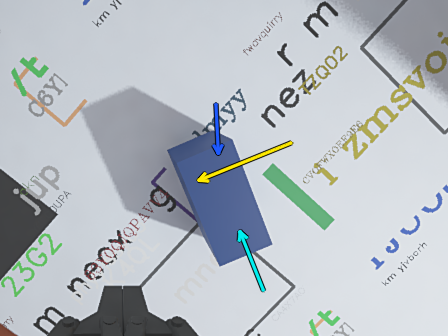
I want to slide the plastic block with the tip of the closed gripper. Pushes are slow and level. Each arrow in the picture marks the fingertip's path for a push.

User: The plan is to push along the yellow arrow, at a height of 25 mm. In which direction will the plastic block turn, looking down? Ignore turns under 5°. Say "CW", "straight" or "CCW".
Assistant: CCW
